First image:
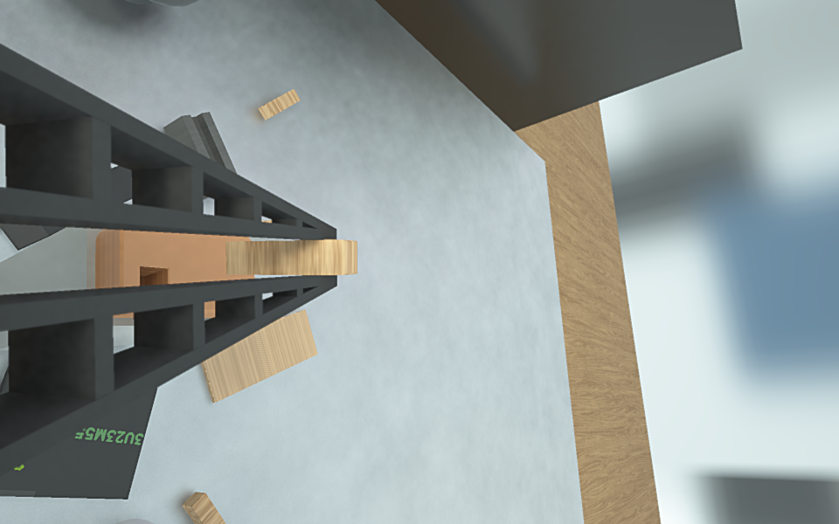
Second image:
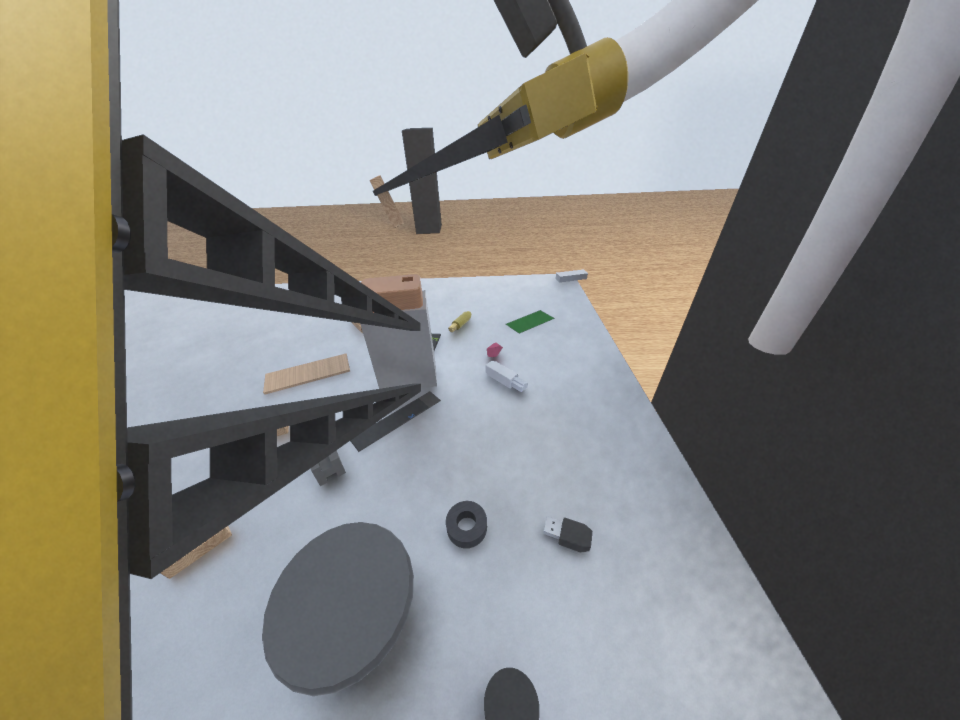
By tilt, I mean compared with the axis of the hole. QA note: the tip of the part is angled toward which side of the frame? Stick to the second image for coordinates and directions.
Right
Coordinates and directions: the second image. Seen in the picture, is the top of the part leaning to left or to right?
left
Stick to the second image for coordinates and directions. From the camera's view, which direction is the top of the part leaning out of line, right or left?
Left
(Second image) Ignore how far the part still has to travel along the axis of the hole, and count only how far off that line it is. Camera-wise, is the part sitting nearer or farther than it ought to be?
farther
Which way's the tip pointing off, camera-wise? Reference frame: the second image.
Toward the camera.
